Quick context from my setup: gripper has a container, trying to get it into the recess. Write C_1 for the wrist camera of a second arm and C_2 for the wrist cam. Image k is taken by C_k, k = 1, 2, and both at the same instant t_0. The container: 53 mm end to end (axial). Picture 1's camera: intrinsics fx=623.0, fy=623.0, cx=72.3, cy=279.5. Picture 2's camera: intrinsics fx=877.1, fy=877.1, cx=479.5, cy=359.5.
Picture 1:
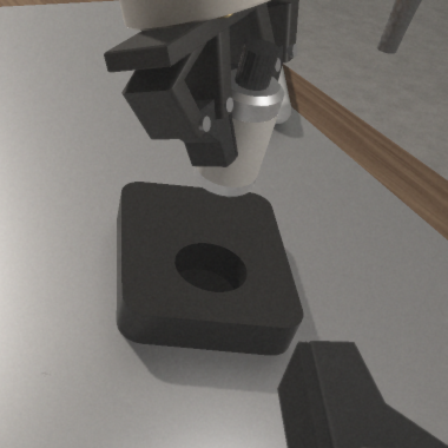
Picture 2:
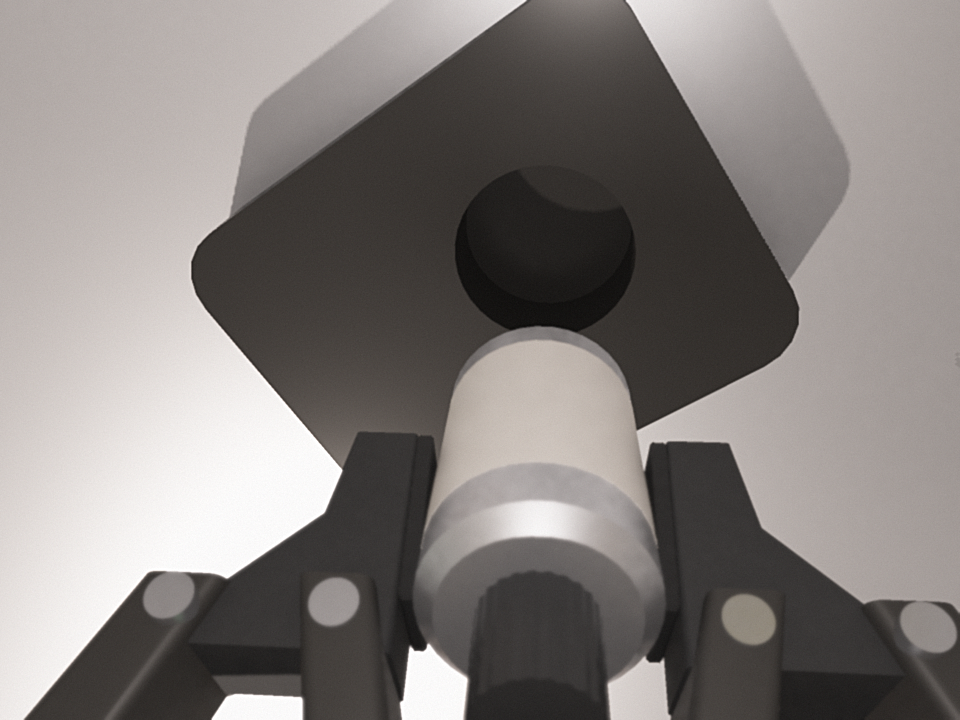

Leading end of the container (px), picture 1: (222, 181)
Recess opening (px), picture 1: (210, 266)
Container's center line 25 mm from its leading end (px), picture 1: (239, 123)
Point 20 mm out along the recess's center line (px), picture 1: (222, 229)
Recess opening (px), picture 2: (544, 255)
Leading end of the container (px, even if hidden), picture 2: (540, 400)
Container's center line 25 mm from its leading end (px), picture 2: (539, 514)
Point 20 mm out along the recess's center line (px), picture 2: (538, 300)
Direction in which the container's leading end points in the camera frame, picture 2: [0.07, -0.43, 0.90]
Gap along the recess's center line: 41.6 mm
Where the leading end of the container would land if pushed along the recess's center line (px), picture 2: (552, 282)
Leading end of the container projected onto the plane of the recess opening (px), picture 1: (198, 263)

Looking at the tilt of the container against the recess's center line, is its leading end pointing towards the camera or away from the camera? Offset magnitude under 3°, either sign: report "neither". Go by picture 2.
neither

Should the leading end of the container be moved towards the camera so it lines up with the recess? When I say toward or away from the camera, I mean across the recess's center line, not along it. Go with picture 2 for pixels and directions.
Yes

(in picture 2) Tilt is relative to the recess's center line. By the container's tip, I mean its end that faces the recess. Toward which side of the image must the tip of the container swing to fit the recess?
Right
